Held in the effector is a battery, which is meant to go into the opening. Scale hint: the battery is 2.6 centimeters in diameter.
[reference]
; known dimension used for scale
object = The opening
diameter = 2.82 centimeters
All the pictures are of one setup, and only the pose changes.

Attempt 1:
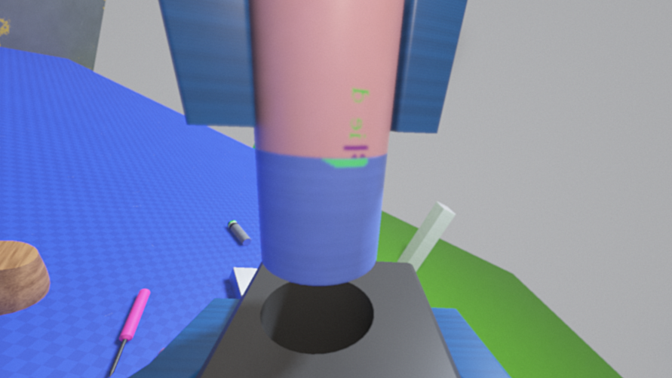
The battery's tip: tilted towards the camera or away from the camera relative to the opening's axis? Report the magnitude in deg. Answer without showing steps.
0 deg
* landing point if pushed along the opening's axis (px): (318, 307)
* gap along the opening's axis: 16 mm

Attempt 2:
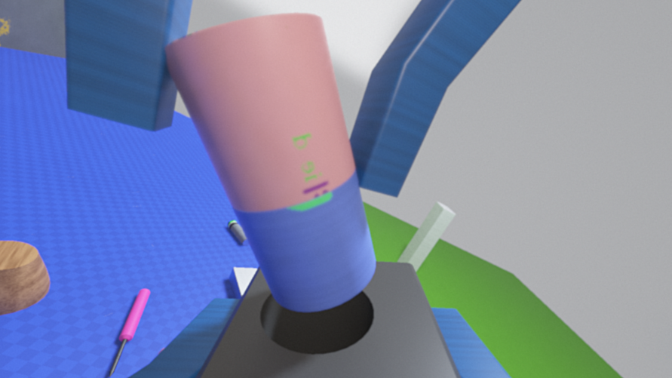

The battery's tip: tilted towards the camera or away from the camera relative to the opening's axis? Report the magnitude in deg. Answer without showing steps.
6 deg away
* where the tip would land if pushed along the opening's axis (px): (322, 303)
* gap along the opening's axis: 10 mm

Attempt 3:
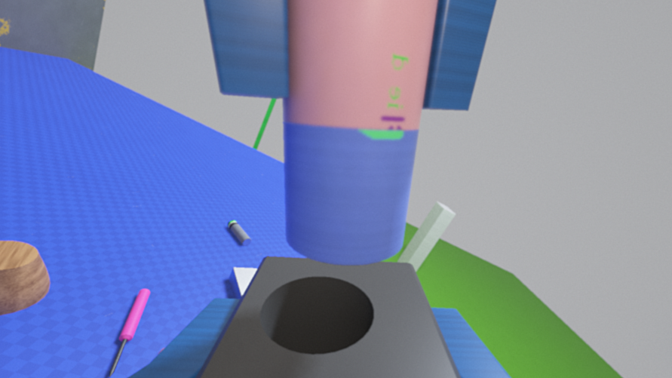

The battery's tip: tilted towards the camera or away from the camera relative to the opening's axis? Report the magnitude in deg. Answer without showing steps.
0 deg
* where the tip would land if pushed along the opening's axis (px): (340, 309)
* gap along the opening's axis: 20 mm

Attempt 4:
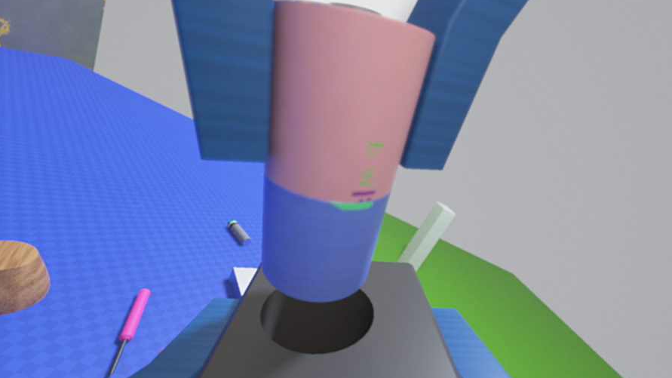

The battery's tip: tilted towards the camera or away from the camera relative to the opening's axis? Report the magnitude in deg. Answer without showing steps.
10 deg away
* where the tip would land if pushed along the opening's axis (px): (315, 299)
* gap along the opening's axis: 11 mm

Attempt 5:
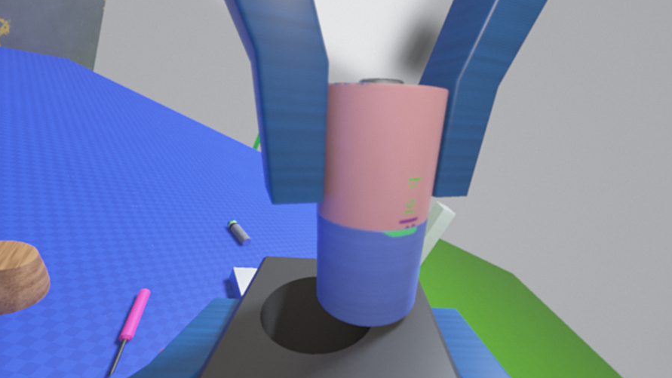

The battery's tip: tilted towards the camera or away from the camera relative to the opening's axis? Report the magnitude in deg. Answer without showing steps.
1 deg away
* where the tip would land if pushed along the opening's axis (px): (364, 296)
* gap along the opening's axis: 2 mm

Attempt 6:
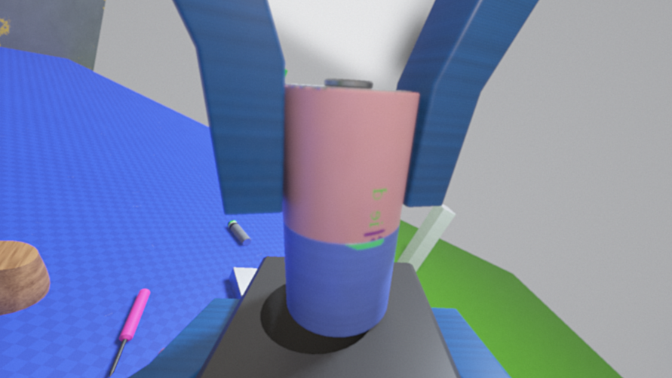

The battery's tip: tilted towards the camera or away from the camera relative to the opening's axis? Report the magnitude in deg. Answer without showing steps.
4 deg away
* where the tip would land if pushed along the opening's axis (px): (337, 300)
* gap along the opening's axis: 1 mm
